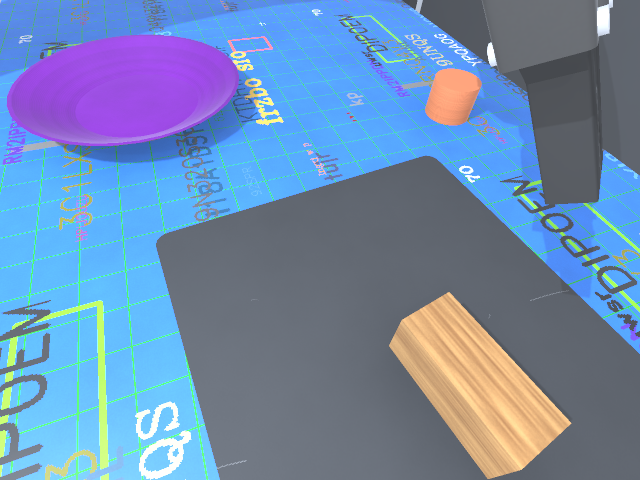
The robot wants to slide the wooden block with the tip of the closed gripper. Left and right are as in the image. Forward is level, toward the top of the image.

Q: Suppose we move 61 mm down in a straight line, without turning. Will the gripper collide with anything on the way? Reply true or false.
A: false
